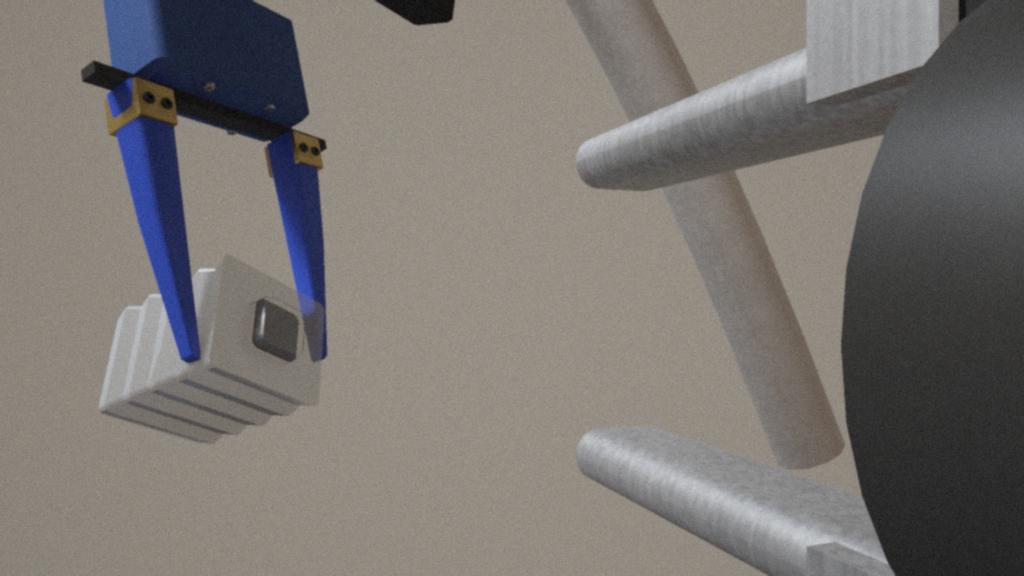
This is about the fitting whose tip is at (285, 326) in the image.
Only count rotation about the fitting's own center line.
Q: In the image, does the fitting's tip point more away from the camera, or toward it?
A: Toward
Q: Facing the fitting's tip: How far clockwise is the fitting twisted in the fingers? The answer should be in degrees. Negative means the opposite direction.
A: 20
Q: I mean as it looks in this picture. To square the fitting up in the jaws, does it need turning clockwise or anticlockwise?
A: Anticlockwise
